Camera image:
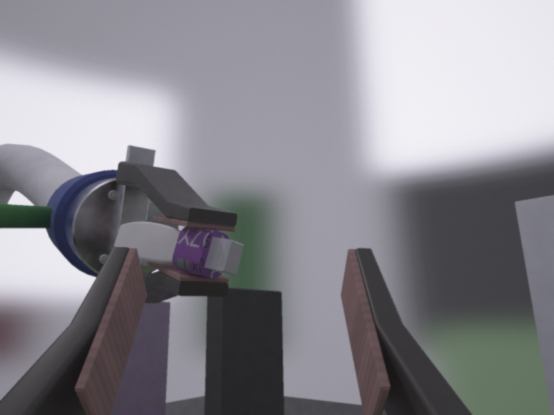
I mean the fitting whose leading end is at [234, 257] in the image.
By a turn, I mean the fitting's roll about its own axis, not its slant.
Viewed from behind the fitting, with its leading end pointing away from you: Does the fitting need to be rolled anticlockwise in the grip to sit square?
No
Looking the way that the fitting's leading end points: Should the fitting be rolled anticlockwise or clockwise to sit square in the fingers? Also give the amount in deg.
Clockwise, 12°
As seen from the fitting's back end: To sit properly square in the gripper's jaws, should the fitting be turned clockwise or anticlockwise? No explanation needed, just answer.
Clockwise
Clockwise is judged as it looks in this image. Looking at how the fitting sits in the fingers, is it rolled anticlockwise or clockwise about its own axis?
Clockwise
